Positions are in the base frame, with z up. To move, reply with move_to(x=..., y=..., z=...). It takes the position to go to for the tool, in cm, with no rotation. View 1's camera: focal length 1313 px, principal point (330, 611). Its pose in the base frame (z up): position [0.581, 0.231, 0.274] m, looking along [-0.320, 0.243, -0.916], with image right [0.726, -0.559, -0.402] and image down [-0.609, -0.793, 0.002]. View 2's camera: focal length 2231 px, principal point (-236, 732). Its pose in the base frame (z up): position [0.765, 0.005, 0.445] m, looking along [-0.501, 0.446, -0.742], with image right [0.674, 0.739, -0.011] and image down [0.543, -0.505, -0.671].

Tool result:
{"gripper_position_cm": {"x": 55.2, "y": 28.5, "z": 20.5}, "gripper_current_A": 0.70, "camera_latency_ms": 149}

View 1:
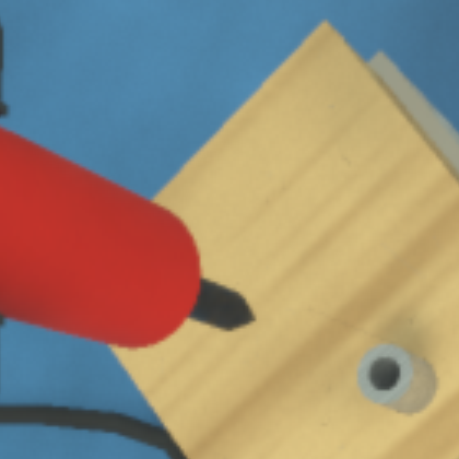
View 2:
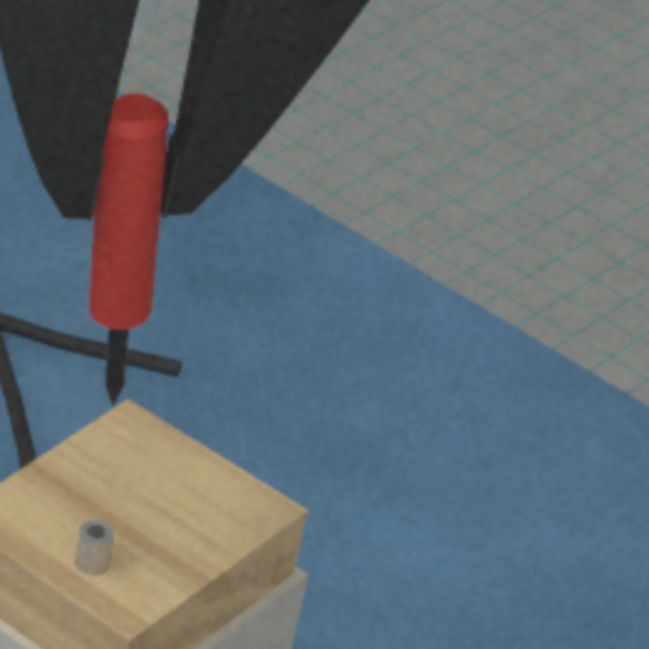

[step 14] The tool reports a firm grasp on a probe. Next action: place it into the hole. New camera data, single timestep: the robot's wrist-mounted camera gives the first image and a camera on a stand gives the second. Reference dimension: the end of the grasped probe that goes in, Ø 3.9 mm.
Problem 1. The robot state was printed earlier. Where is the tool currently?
{"x": 55.2, "y": 28.5, "z": 20.5}
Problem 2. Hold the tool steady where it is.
move_to(x=55.2, y=28.5, z=20.5)
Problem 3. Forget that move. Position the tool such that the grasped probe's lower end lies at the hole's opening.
move_to(x=55.3, y=28.4, z=17.2)
